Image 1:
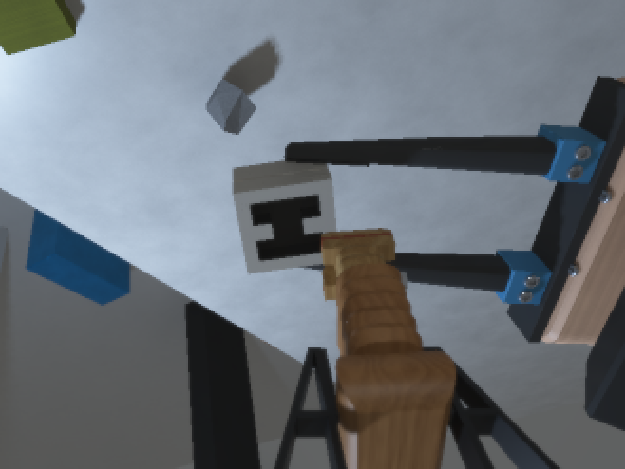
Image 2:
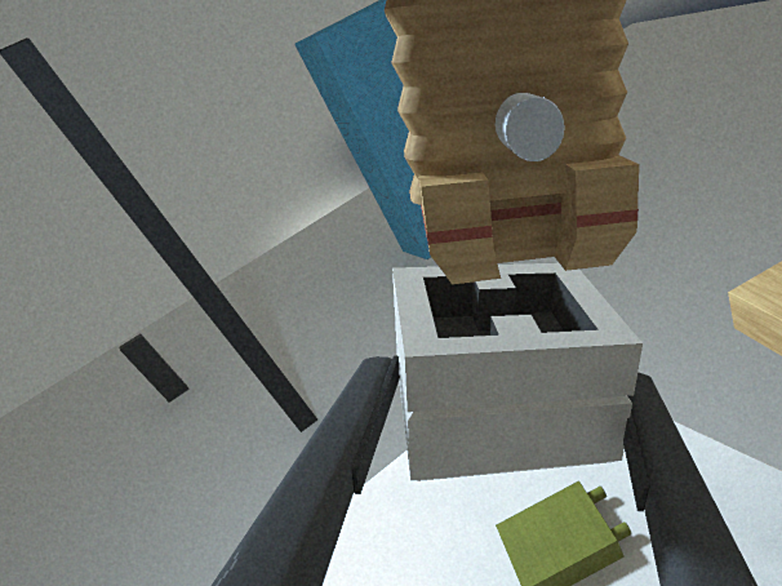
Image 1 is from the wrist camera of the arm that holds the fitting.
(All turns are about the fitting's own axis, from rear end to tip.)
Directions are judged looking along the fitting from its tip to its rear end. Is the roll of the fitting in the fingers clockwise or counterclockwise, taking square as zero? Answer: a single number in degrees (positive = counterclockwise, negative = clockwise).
-6

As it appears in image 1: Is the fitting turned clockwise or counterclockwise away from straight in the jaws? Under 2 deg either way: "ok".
counterclockwise
